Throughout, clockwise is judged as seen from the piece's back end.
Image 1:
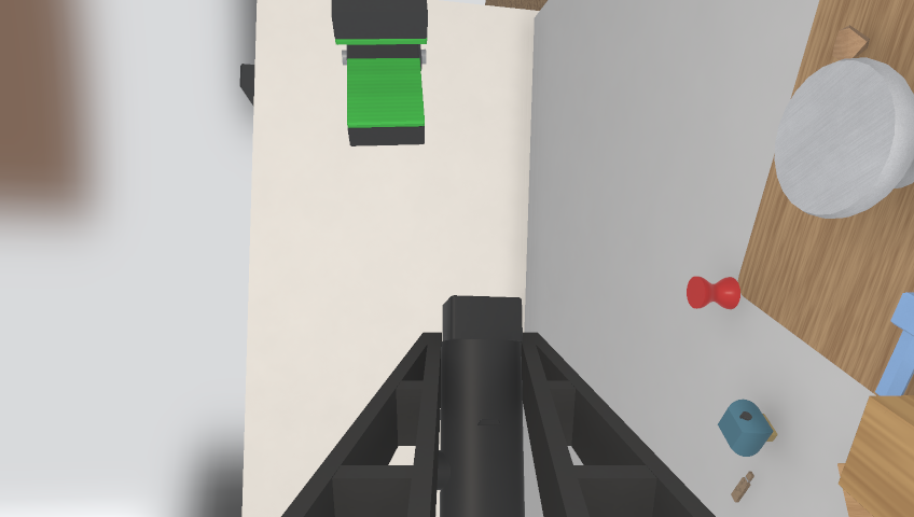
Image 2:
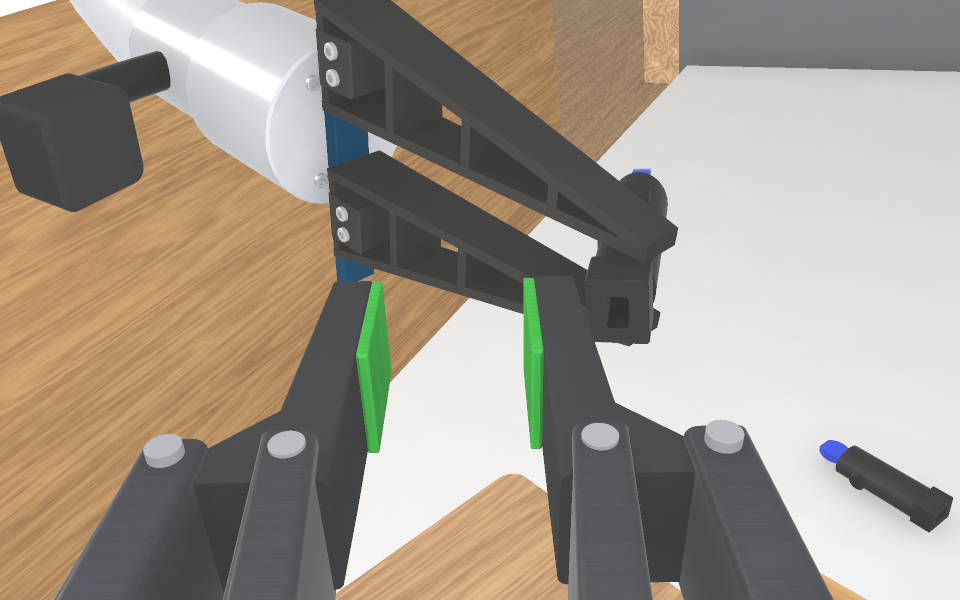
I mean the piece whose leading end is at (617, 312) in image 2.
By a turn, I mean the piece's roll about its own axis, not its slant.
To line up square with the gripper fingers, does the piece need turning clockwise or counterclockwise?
Counterclockwise
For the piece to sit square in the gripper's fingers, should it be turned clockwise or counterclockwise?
Counterclockwise
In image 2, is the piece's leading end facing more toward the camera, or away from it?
Toward
